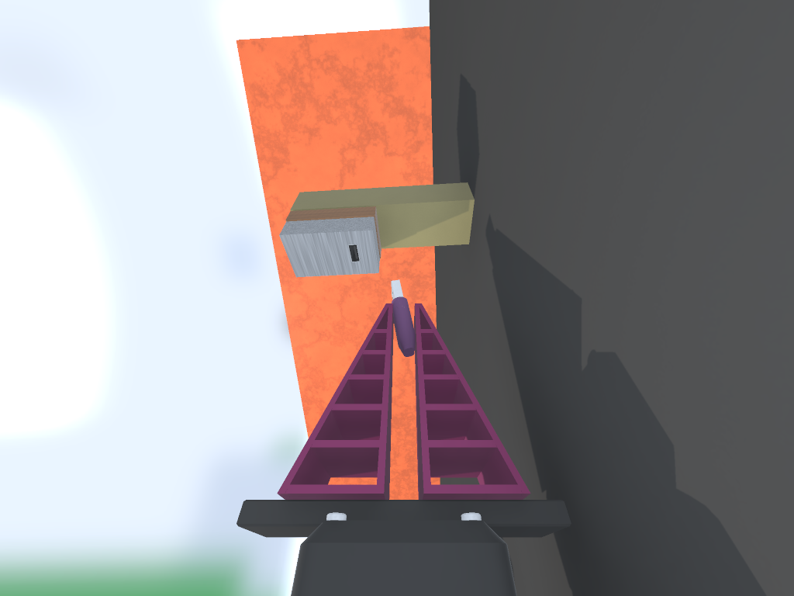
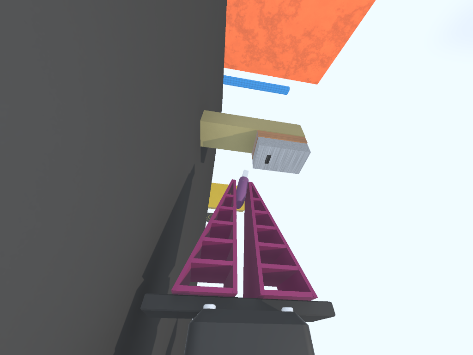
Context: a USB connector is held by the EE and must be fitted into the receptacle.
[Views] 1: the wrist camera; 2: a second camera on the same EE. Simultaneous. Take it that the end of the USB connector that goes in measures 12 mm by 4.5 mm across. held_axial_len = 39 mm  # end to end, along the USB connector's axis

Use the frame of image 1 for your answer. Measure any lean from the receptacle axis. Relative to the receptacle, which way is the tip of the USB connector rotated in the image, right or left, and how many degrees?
Left, 11 degrees
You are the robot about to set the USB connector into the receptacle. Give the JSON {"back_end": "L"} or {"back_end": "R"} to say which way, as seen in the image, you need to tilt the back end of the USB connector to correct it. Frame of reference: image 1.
{"back_end": "L"}
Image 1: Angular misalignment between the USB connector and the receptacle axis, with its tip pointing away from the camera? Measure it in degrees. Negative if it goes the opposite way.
-7
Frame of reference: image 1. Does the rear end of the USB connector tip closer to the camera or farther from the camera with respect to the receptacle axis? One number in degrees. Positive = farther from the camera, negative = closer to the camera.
7
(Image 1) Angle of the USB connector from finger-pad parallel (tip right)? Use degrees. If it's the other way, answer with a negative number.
-10
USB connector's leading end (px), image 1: (395, 287)
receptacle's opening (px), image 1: (354, 253)
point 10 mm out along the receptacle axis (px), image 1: (352, 263)
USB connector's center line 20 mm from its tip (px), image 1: (401, 317)
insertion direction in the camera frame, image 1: [-0.01, -0.70, 0.72]
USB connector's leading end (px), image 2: (244, 175)
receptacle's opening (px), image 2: (267, 159)
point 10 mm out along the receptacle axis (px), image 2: (268, 165)
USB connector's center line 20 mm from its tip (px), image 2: (241, 188)
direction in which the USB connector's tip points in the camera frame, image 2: [0.15, -0.56, 0.81]
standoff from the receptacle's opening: 30.0 mm
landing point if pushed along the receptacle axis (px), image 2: (244, 154)
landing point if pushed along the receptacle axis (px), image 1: (395, 253)
